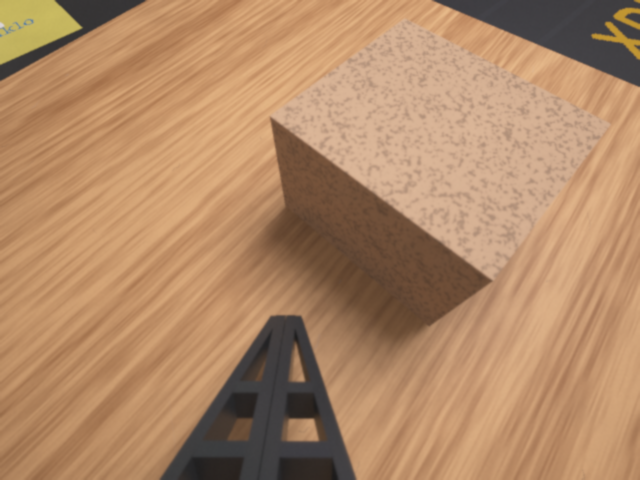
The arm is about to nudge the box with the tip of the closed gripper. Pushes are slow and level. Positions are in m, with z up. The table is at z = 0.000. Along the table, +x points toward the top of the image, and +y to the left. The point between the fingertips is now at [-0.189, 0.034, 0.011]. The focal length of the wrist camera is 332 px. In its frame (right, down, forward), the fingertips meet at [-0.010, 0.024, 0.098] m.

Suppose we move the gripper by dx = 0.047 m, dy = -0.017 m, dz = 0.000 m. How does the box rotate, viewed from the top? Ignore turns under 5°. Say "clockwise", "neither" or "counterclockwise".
clockwise

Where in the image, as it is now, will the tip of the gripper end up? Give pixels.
[340, 189]

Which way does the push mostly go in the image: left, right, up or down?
up

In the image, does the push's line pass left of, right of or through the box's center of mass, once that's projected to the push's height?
Left of it

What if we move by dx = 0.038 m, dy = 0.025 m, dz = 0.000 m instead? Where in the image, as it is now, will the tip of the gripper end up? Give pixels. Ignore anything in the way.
[218, 210]
